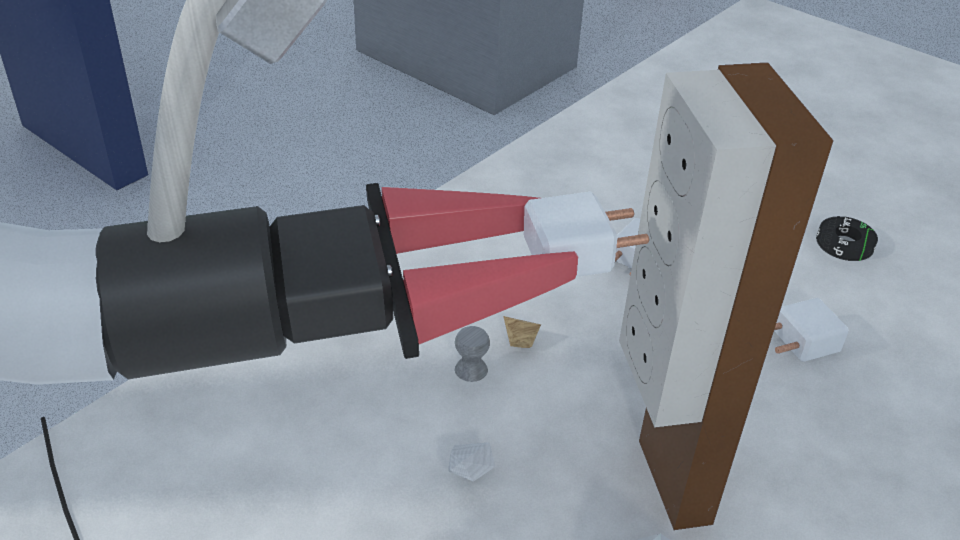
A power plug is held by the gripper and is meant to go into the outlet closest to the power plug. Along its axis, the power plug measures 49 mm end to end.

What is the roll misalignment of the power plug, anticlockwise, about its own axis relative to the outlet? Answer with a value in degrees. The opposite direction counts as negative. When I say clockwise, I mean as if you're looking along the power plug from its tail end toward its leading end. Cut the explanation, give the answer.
0

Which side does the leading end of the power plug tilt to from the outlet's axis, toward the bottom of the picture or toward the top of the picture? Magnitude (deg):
Up, 3°

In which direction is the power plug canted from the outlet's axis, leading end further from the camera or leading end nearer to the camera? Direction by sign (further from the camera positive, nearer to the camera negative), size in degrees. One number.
1

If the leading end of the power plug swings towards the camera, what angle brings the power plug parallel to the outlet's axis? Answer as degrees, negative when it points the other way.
1

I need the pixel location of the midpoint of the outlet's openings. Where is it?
(662, 223)

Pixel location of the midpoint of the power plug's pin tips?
(640, 225)

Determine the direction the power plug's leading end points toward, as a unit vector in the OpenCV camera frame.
[0.98, -0.15, 0.17]

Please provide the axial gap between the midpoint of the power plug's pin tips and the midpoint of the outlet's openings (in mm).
10 mm

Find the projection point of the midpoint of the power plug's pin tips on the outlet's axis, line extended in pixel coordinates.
(640, 224)

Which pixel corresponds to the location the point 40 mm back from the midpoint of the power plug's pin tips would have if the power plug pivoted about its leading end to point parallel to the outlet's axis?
(551, 232)

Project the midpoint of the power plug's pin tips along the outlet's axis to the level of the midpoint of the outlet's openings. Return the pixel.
(662, 223)
